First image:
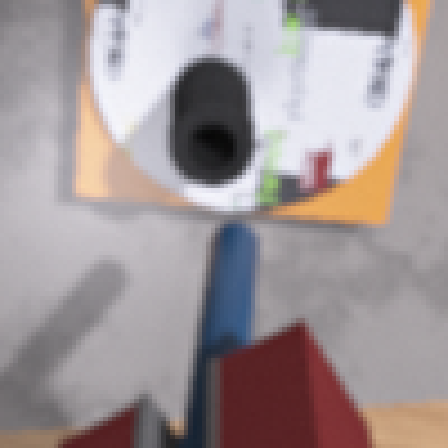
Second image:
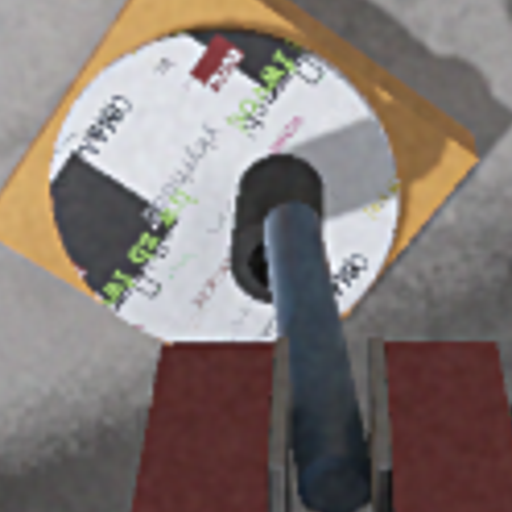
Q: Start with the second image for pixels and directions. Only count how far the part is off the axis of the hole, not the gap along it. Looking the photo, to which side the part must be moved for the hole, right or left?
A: Left

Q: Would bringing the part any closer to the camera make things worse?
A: Yes

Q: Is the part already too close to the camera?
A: Yes

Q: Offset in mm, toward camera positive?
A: 13 mm

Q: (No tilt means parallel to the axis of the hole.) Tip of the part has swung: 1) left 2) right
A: 1
